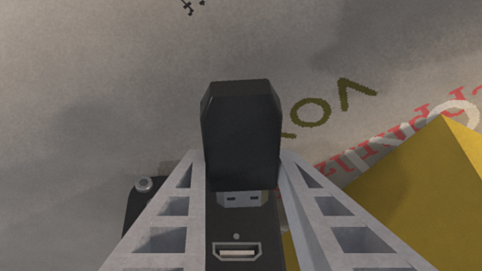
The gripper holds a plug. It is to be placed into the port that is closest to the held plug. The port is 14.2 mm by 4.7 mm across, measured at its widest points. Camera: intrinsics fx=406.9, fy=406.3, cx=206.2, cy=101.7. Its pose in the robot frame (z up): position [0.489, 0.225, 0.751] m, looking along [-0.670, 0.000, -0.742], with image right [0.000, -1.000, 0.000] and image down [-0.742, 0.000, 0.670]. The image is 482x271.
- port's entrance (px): [237, 251]
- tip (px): [242, 200]
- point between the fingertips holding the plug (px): [240, 159]
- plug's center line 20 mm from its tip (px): [241, 152]
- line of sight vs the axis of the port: 28°
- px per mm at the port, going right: 3.1
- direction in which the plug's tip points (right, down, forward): [0.07, 0.74, 0.67]
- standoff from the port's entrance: 28 mm
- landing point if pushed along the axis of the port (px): [237, 251]
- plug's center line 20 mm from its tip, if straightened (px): [247, 152]
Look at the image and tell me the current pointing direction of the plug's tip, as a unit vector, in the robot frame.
[-1.00, -0.07, 0.00]
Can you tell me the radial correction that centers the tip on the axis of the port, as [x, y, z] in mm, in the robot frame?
[0.0, 0.0, 0.0]
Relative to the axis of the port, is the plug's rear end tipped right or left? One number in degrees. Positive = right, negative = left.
-4
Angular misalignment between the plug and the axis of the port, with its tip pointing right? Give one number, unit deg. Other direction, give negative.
4
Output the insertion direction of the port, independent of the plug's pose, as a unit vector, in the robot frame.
[-1.00, 0.00, 0.00]
